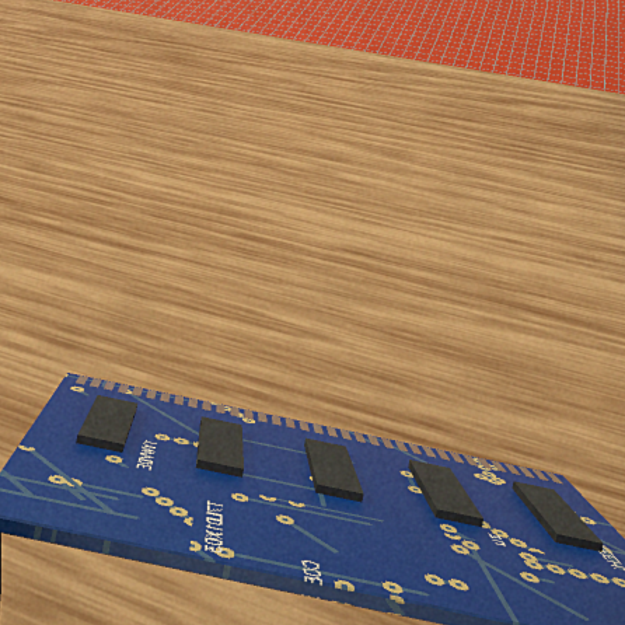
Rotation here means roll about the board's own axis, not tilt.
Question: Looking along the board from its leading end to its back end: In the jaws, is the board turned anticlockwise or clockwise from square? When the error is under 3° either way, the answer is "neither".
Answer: anticlockwise

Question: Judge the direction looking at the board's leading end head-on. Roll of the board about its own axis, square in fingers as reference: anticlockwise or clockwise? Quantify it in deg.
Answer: 11.7° anticlockwise

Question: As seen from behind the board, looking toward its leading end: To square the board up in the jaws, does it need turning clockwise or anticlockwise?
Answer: anticlockwise
